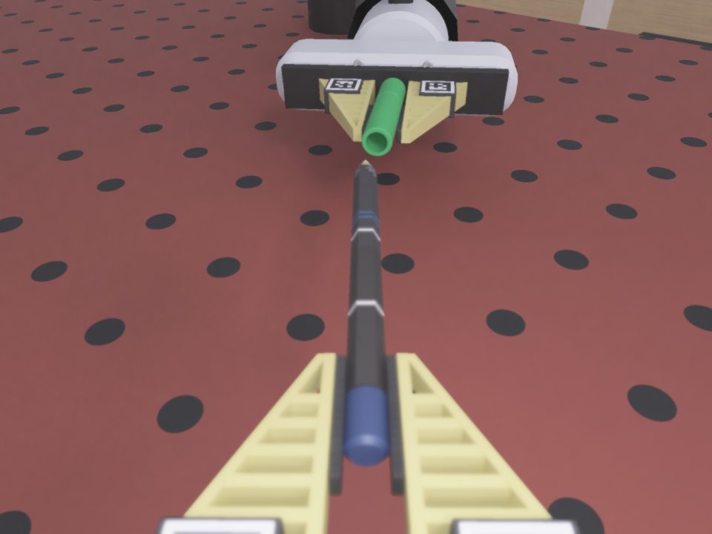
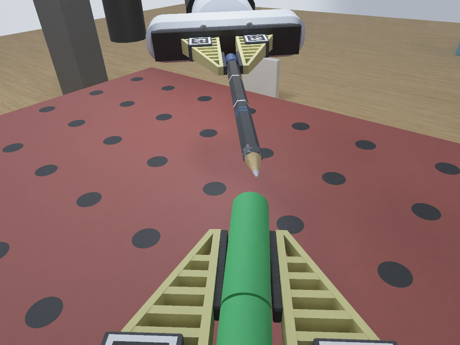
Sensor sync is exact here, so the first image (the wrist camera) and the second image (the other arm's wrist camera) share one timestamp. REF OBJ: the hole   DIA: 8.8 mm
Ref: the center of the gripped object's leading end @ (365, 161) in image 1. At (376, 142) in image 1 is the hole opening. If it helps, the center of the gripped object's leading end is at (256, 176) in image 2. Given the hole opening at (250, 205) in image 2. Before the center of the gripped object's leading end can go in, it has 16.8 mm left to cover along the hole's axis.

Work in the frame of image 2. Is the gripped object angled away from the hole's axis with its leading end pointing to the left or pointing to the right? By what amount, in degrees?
9° right
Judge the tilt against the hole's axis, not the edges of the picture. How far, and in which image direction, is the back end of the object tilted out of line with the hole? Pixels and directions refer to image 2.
9° to the left
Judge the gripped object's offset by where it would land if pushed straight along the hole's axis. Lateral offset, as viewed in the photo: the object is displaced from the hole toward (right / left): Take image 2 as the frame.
Right
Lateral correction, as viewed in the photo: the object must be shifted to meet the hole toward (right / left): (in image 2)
Left
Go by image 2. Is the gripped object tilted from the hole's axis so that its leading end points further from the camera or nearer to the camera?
further
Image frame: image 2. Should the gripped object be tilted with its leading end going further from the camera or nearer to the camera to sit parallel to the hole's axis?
nearer
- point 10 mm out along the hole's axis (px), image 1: (373, 153)
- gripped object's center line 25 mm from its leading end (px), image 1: (365, 190)
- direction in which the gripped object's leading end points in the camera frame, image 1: [0.01, -0.56, 0.83]
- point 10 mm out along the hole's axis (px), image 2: (251, 188)
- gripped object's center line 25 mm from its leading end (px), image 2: (248, 141)
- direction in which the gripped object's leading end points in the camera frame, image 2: [0.08, 0.61, -0.79]
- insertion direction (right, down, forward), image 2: [-0.08, 0.55, -0.83]
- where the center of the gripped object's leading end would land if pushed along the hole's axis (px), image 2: (256, 205)
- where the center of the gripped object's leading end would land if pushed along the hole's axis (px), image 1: (371, 141)
